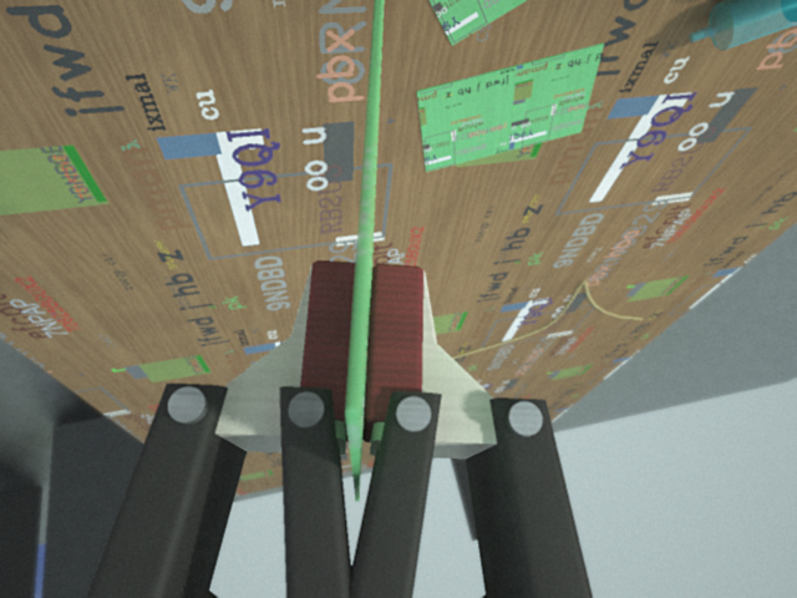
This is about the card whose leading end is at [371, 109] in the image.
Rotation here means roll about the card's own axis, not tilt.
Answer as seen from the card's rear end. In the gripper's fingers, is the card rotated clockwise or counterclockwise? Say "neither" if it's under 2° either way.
neither
